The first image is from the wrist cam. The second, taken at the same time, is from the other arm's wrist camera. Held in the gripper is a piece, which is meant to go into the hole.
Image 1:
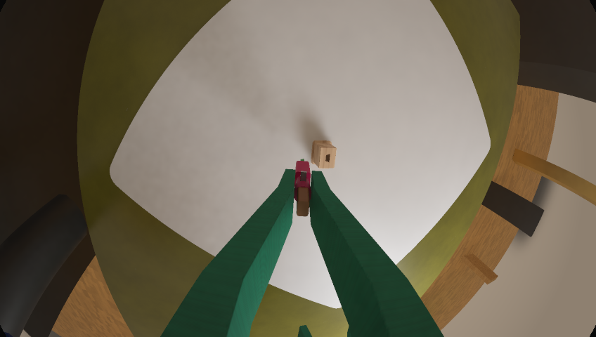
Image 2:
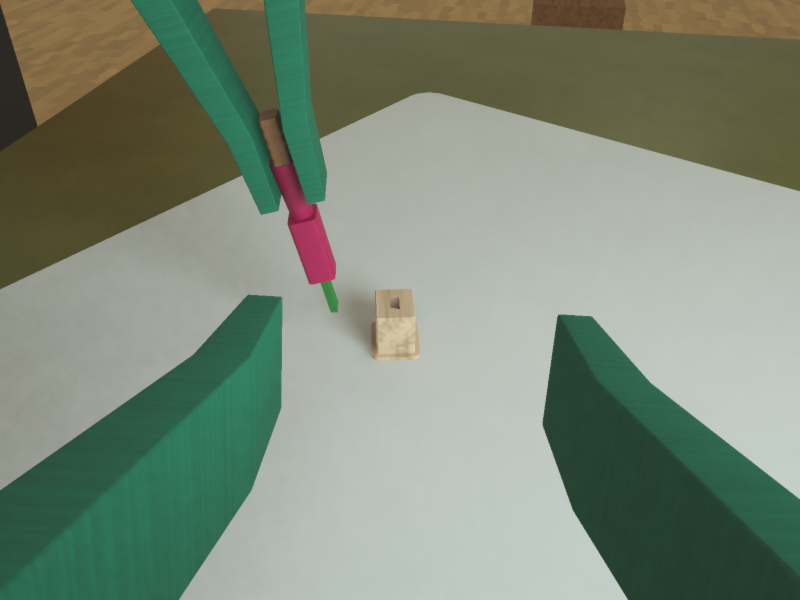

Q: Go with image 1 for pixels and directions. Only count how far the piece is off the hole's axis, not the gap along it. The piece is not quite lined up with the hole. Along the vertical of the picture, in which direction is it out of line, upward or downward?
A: Downward

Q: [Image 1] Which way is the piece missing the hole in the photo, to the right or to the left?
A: It's missing it to the left.

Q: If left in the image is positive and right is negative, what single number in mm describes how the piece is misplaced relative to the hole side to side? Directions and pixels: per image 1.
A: +23 mm

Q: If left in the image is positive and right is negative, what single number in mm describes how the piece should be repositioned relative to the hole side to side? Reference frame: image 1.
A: -23 mm

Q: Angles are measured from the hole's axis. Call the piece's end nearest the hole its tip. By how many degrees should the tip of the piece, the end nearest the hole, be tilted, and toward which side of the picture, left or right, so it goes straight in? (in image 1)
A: 12° to the left
